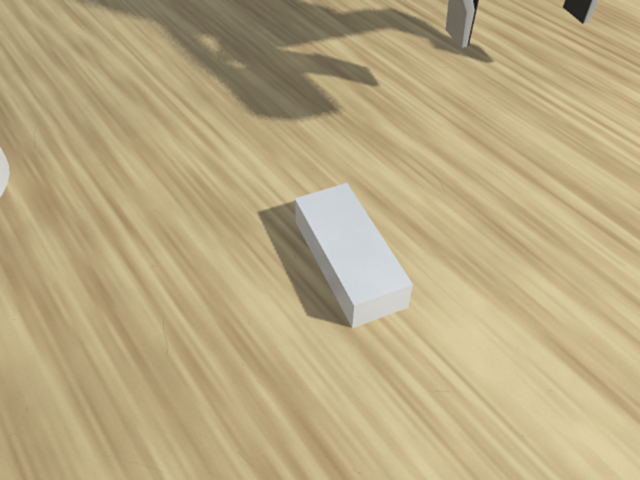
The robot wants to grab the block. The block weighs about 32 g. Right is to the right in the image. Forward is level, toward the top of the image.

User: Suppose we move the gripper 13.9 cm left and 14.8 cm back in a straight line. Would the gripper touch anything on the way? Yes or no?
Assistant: No
